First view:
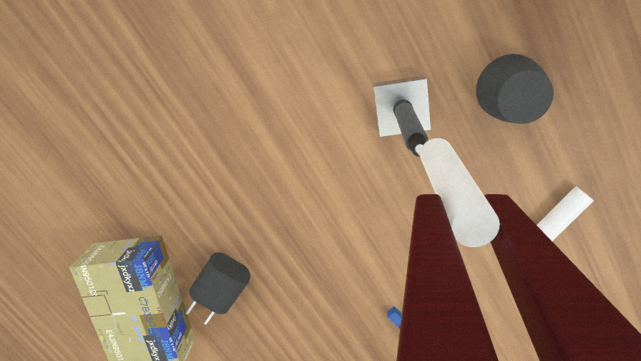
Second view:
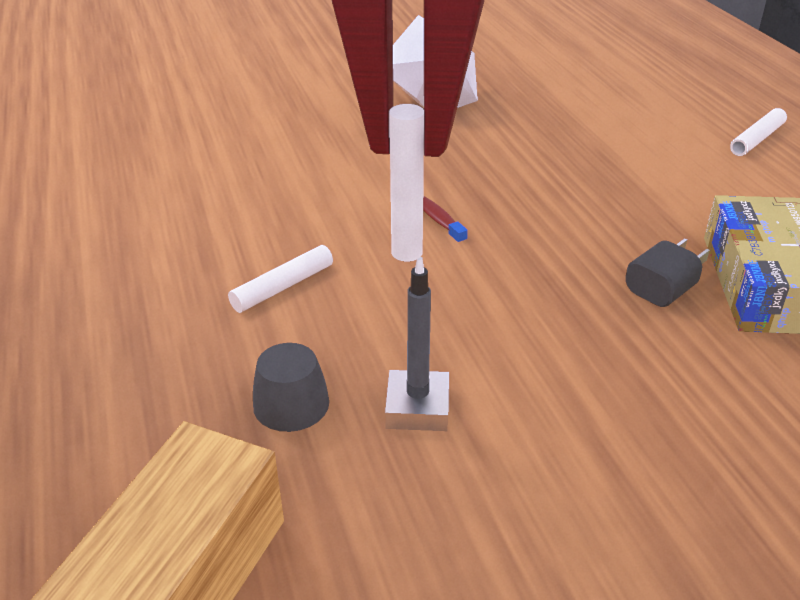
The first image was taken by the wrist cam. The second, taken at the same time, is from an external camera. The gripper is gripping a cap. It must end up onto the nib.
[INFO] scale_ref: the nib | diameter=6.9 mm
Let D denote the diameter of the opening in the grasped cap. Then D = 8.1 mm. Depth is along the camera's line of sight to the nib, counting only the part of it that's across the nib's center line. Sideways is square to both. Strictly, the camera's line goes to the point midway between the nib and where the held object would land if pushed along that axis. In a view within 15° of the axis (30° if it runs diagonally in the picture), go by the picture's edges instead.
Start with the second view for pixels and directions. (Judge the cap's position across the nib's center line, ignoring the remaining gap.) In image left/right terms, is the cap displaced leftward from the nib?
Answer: Yes
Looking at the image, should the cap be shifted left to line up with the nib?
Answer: No
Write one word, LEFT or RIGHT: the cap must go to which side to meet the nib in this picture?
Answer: RIGHT
